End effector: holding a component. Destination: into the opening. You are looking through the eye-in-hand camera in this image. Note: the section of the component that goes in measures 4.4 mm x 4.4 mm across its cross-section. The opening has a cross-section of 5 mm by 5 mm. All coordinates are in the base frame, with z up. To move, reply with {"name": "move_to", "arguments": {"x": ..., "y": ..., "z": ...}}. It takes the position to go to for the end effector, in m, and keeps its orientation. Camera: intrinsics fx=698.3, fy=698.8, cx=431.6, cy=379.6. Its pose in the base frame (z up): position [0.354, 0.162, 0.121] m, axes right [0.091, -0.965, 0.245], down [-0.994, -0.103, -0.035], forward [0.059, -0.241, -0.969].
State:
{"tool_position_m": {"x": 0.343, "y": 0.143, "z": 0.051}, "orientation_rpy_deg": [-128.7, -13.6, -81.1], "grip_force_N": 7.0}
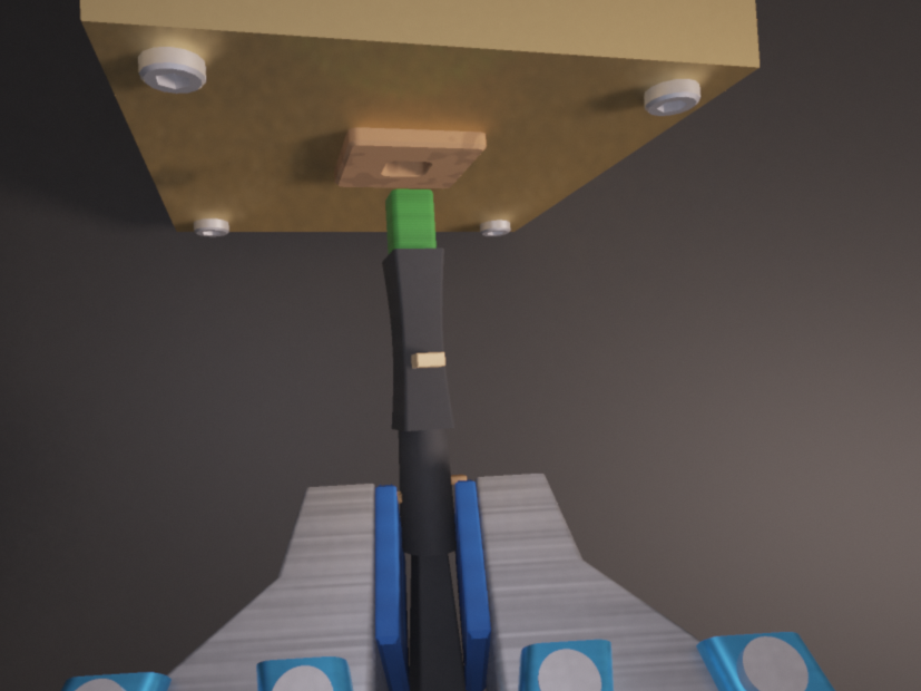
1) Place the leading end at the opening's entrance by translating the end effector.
{"name": "move_to", "arguments": {"x": 0.349, "y": 0.142, "z": 0.043}}
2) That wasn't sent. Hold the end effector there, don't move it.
{"name": "move_to", "arguments": {"x": 0.343, "y": 0.143, "z": 0.051}}
